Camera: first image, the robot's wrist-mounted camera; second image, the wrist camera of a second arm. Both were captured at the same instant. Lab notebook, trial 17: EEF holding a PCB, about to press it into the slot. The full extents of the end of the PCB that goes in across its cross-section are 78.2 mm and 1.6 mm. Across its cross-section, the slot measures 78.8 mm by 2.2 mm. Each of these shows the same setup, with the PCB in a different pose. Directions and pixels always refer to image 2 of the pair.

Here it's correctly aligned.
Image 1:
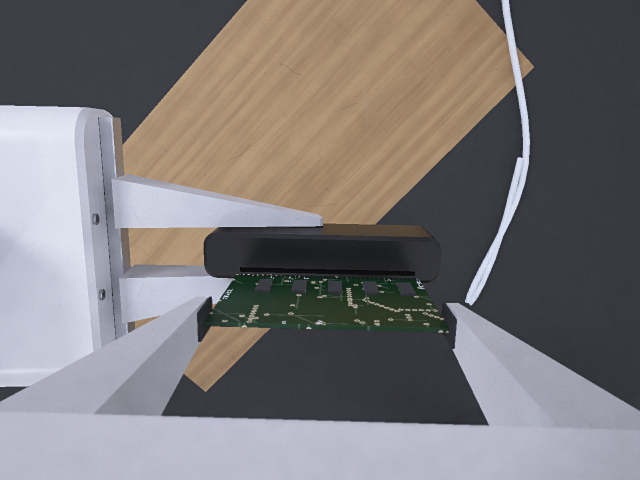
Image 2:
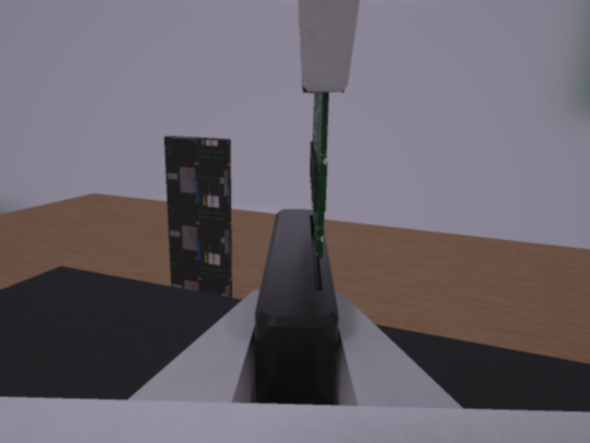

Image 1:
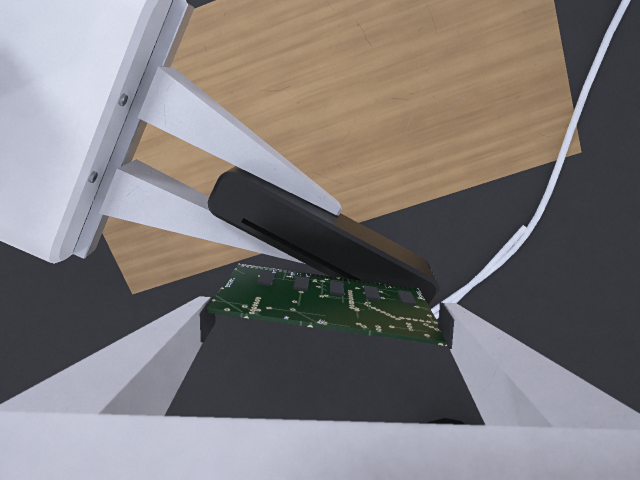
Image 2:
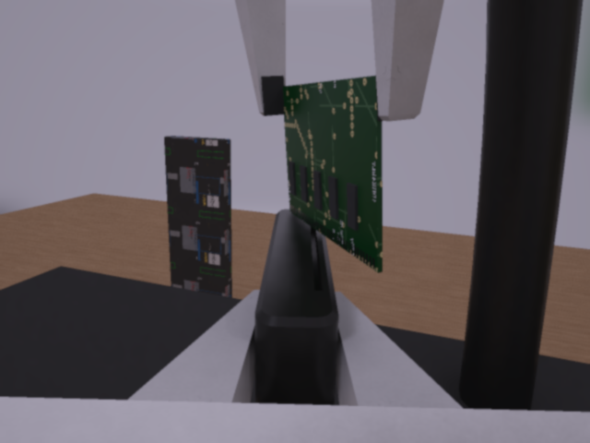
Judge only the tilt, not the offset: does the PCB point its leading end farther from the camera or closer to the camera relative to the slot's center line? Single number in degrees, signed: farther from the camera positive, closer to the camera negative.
0
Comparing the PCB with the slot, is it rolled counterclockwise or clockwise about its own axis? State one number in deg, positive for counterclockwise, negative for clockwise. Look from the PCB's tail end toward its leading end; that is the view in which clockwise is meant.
20
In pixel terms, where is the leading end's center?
(326, 235)
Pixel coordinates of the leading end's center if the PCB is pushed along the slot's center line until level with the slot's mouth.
(325, 239)
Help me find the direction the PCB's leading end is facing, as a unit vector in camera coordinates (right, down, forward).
[0.06, 0.96, 0.28]

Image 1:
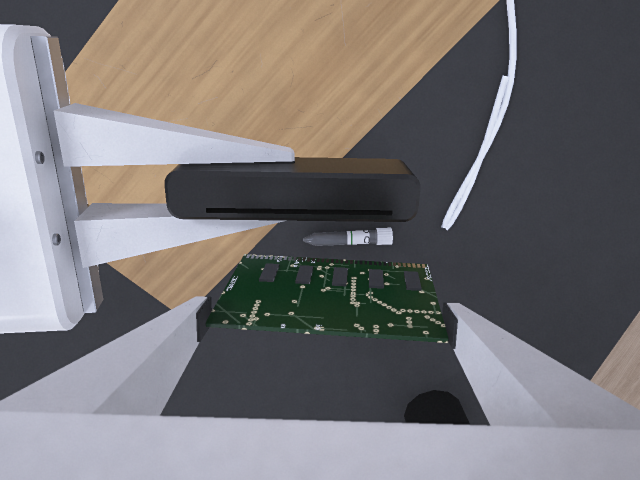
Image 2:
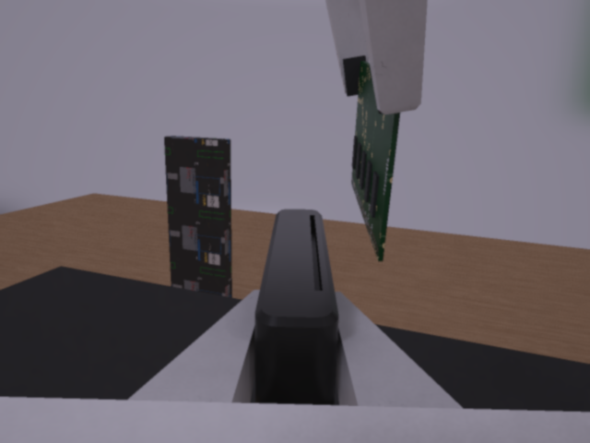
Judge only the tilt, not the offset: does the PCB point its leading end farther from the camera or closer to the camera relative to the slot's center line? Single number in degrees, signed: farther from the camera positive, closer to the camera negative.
6
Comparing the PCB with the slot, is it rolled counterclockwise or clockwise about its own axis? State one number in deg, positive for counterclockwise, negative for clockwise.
0
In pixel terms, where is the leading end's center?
(363, 214)
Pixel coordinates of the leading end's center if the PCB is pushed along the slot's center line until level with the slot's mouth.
(362, 232)
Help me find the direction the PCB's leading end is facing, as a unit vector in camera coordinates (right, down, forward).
[-0.03, 0.92, 0.39]

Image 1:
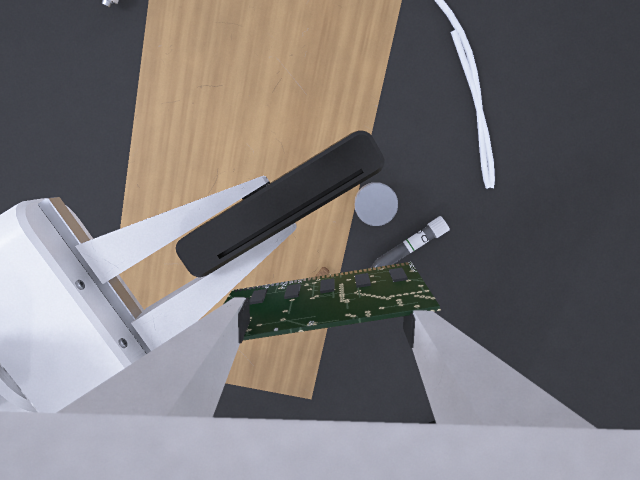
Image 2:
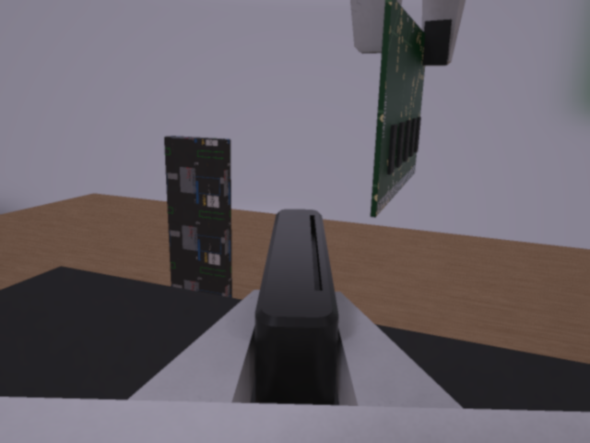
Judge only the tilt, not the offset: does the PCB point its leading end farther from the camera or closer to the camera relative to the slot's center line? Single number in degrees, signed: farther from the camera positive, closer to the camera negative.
0
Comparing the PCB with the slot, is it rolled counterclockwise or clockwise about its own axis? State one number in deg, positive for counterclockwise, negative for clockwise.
-21
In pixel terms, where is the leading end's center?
(397, 190)
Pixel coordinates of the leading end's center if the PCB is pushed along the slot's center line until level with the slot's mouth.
(392, 244)
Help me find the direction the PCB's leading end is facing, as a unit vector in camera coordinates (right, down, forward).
[-0.02, 0.96, 0.28]

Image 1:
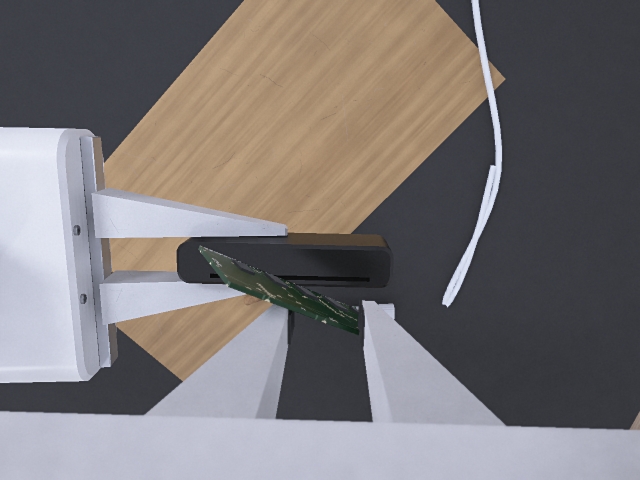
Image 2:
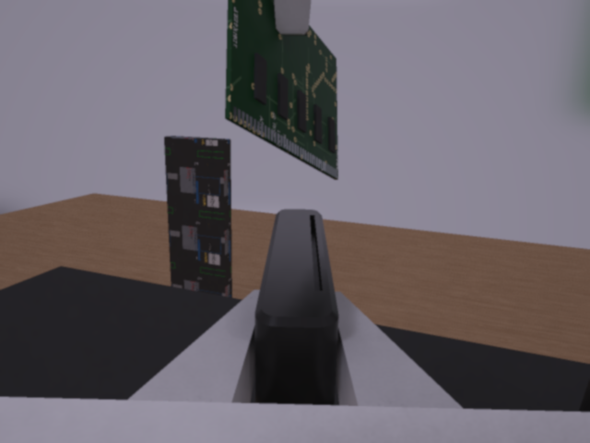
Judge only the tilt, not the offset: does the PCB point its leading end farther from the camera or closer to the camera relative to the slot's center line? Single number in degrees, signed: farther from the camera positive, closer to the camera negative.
-24
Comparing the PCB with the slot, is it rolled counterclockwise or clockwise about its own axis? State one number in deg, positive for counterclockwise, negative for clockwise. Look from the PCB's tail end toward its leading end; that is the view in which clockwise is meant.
-26
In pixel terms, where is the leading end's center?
(294, 156)
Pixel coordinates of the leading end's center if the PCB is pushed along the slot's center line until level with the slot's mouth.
(292, 242)
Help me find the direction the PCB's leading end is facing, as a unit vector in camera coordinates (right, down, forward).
[0.00, 0.99, -0.14]

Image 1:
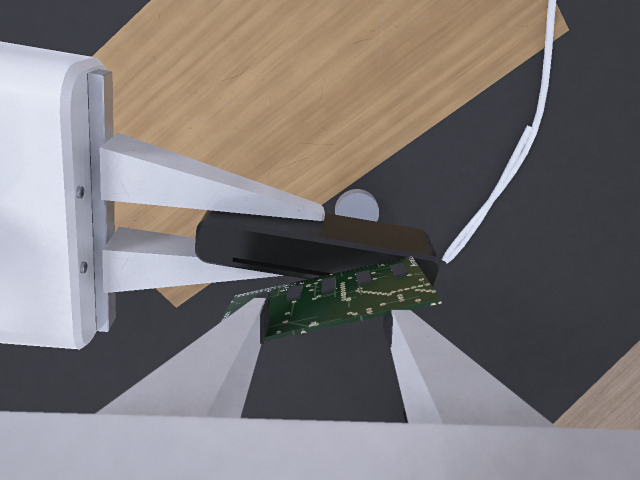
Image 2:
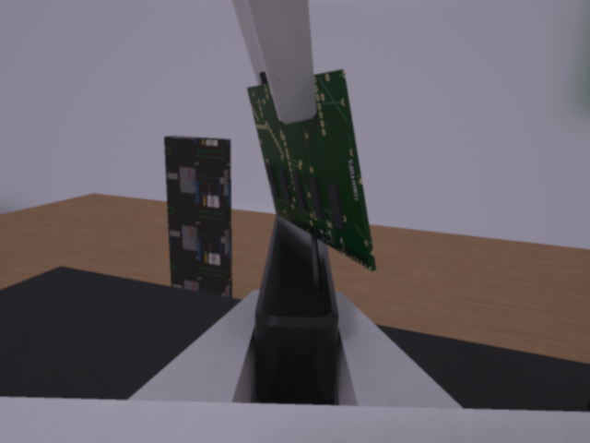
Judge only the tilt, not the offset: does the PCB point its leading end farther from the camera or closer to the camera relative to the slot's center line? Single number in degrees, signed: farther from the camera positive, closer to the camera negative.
3
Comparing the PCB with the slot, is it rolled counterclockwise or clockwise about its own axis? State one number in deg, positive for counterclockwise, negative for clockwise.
23
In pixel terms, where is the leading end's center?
(315, 236)
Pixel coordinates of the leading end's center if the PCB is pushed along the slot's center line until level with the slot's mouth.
(314, 243)
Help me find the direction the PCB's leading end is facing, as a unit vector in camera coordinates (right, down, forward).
[0.20, 0.93, 0.31]
